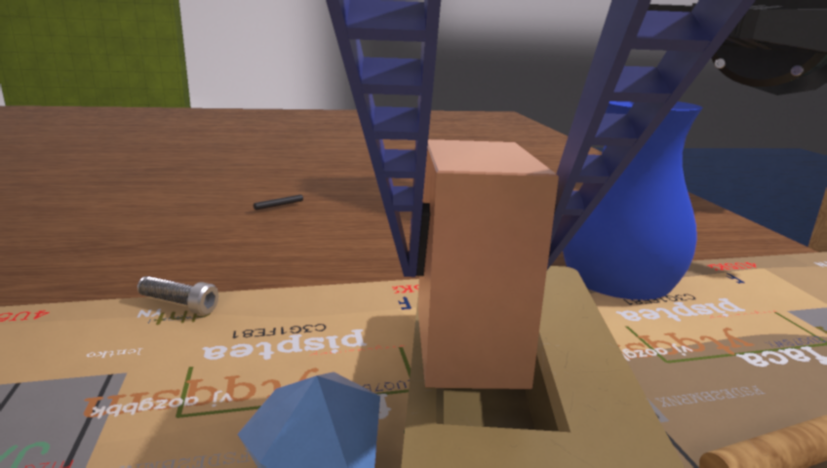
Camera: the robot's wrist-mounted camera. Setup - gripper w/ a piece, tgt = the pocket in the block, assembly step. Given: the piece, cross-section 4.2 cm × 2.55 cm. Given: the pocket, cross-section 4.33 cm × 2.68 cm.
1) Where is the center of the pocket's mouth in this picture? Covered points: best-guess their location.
(494, 368)
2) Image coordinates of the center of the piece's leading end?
(467, 344)
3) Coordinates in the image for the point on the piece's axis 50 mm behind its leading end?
(481, 163)
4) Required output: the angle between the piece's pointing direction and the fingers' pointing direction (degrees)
32°
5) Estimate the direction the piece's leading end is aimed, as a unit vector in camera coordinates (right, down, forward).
[-0.04, 0.95, 0.32]
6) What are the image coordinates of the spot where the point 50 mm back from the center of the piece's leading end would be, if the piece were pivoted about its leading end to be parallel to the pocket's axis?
(481, 165)
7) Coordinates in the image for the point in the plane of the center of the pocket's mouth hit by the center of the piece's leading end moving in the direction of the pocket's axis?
(466, 358)
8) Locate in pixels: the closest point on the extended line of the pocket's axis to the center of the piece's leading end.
(495, 353)
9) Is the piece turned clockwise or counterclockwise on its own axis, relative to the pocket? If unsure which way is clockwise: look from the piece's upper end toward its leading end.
Counterclockwise
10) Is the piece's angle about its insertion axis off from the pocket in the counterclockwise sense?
Yes.
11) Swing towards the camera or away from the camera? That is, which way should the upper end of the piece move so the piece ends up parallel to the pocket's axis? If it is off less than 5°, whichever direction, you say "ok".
ok
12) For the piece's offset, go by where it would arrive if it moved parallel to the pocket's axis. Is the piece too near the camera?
No
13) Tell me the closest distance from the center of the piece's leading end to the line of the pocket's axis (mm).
8.3 mm
